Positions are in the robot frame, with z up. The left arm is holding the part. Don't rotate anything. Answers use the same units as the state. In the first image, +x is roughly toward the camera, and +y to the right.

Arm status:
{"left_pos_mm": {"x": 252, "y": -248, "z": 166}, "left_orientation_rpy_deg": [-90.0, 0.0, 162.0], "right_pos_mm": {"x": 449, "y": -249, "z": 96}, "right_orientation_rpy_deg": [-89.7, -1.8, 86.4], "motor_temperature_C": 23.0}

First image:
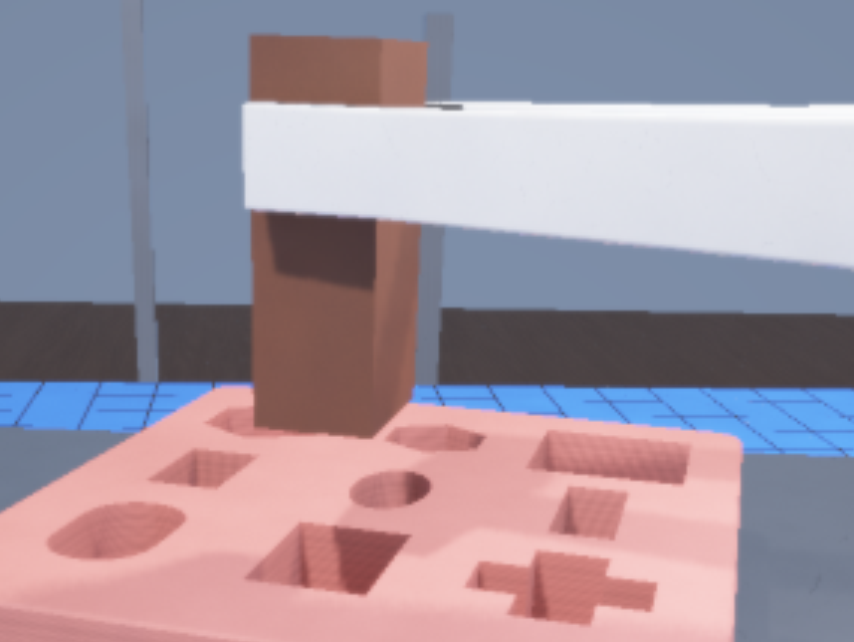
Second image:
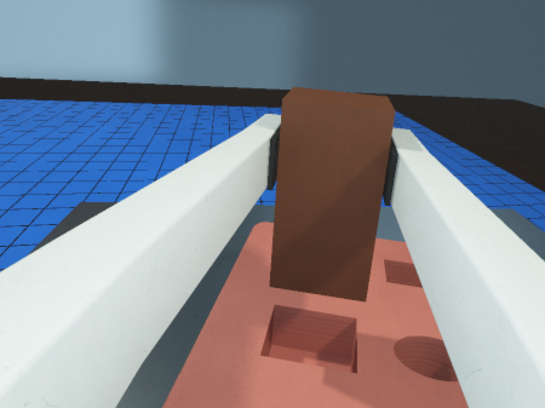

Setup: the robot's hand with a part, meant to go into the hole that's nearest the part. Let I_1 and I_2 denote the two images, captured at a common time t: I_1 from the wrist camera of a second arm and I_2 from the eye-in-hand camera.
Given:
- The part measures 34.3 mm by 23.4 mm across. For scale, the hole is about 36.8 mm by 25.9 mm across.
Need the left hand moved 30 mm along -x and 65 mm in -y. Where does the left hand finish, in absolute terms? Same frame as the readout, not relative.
{"x": 222, "y": -313, "z": 166}
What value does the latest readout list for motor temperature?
23.0 C
